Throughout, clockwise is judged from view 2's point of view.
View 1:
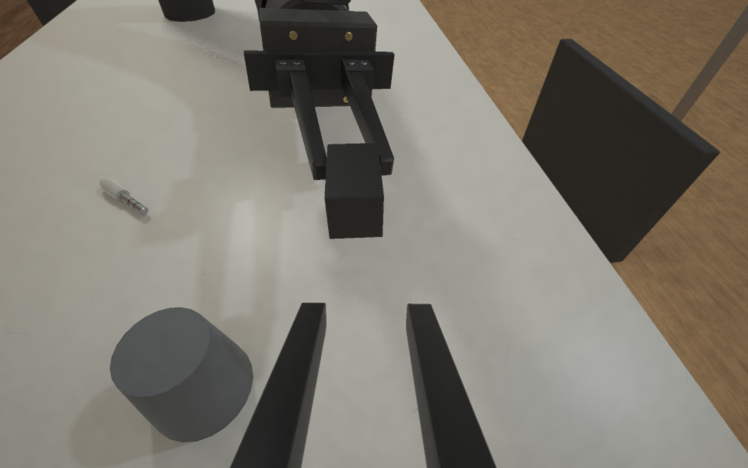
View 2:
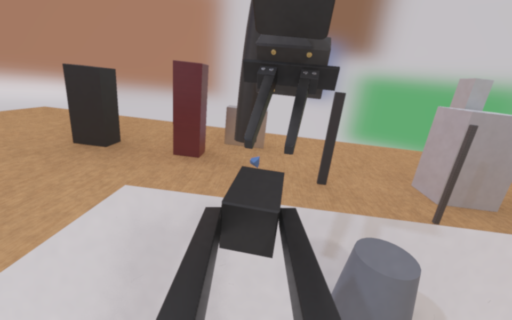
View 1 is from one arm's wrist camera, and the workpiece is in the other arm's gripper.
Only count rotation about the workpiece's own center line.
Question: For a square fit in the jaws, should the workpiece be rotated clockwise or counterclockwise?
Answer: counterclockwise
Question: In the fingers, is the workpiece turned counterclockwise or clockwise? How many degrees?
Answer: clockwise, 5 degrees
